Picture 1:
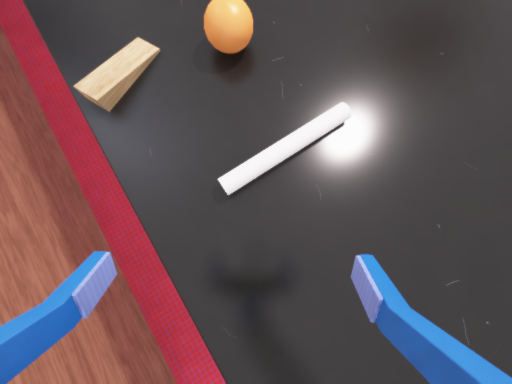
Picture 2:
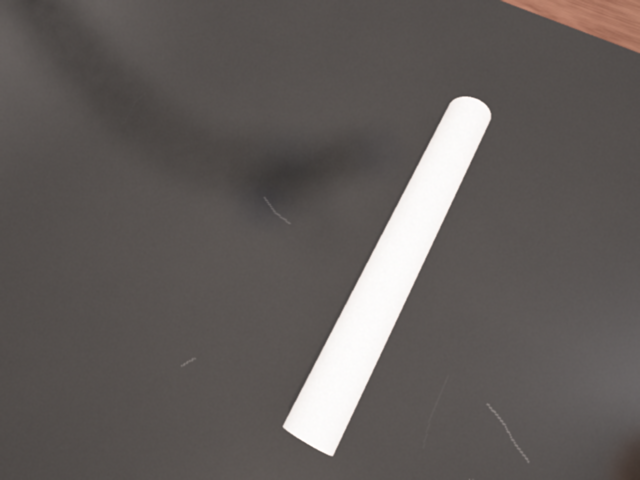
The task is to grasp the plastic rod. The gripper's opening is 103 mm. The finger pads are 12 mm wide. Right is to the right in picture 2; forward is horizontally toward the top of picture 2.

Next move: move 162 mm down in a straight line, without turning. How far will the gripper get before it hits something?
About 153 mm
